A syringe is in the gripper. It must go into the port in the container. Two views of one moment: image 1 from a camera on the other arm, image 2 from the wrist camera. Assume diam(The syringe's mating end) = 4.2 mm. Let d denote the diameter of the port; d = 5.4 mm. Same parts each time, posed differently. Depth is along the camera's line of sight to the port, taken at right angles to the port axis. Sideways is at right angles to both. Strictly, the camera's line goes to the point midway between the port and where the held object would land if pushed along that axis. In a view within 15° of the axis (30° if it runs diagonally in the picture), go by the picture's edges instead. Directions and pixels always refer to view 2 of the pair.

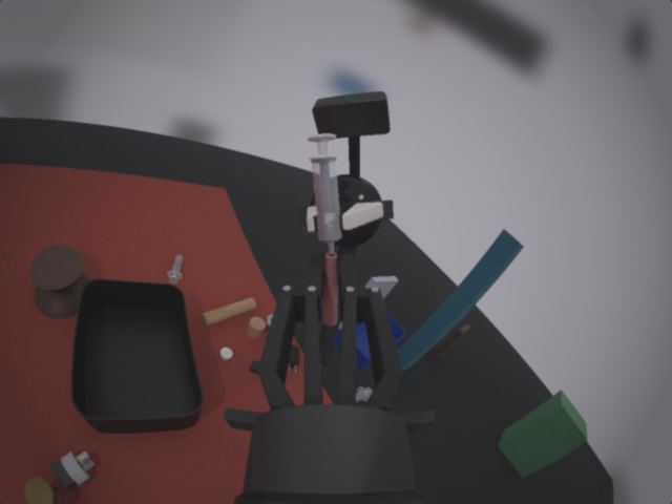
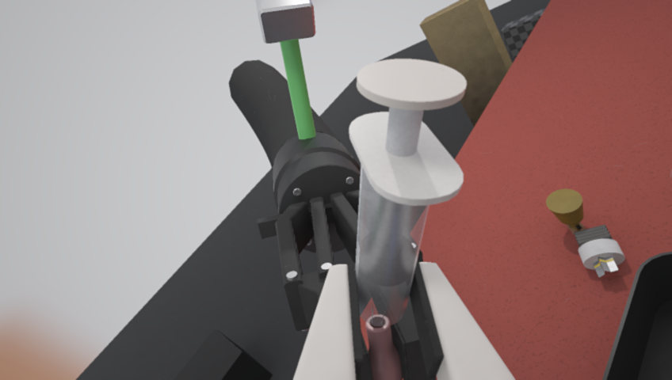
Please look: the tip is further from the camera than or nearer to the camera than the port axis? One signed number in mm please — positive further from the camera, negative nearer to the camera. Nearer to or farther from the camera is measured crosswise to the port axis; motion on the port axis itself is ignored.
-0.4

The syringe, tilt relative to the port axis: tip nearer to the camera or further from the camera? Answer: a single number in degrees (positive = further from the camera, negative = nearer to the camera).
18

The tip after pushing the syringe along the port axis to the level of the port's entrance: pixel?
(377, 323)

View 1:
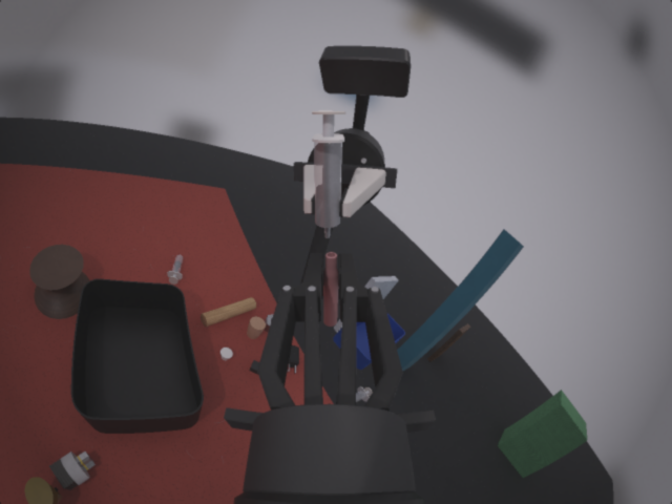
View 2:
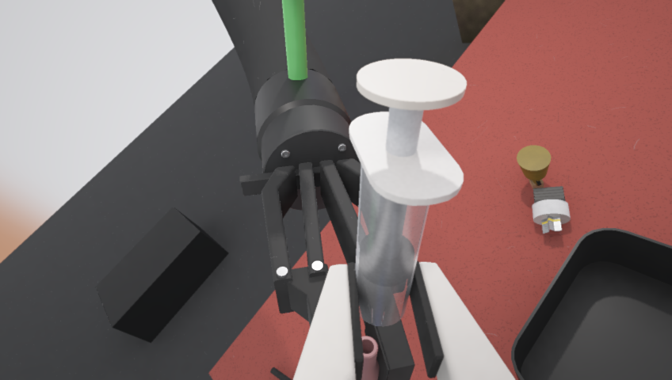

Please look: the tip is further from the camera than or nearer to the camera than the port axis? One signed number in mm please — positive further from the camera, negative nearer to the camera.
1.5

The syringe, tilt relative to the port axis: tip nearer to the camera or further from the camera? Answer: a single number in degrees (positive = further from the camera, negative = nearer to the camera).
0

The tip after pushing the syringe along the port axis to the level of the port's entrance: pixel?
(374, 343)

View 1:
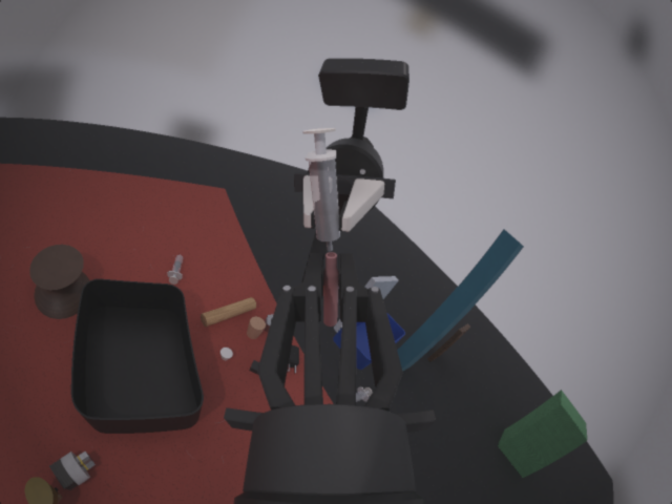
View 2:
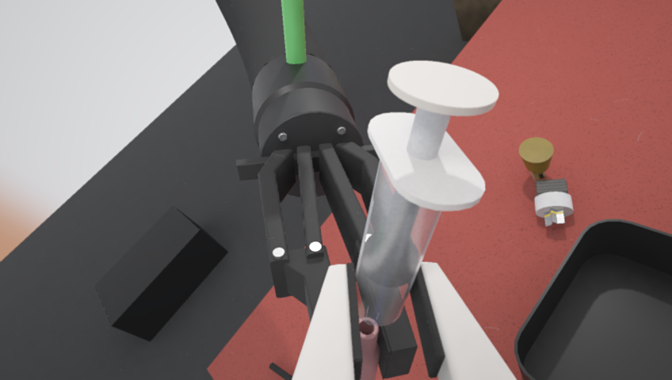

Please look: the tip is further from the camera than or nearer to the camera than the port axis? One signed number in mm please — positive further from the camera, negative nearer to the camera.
0.5

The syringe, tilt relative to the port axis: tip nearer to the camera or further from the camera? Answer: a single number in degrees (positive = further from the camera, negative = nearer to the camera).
0

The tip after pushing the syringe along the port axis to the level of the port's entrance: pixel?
(369, 326)

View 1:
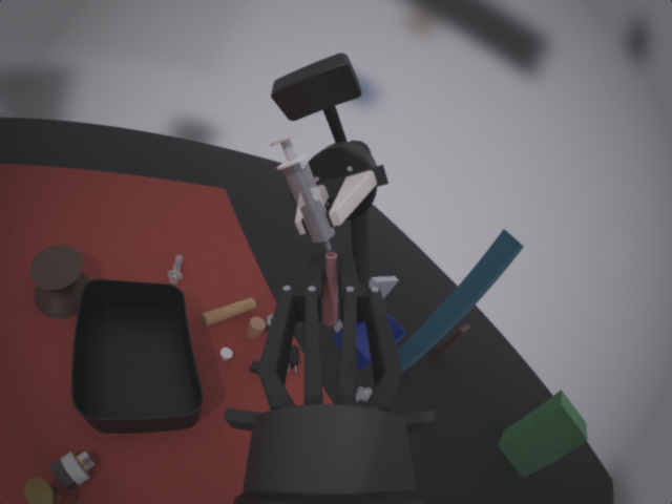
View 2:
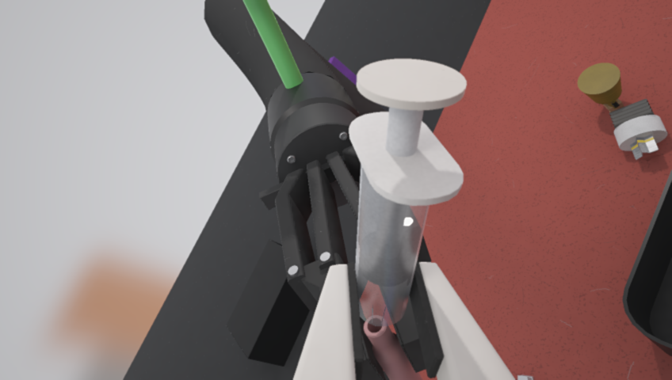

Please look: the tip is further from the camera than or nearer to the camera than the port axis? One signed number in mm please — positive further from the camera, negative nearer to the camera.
-1.4

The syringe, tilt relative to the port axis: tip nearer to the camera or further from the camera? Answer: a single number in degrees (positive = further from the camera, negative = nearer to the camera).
9

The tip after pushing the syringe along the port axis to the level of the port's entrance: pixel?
(380, 326)

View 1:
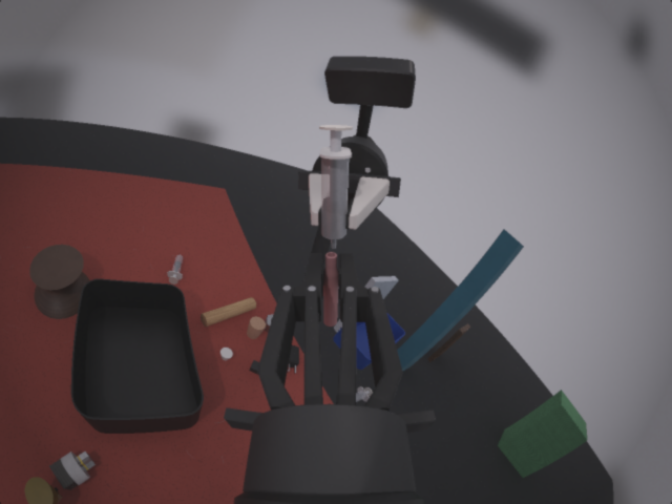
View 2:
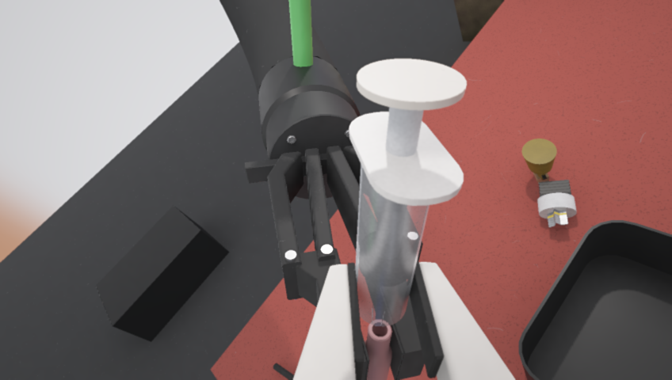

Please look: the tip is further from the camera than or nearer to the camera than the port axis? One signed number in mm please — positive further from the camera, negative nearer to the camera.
-0.7

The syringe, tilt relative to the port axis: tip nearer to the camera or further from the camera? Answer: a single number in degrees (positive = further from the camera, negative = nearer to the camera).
0

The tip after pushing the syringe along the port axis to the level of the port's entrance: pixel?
(375, 330)
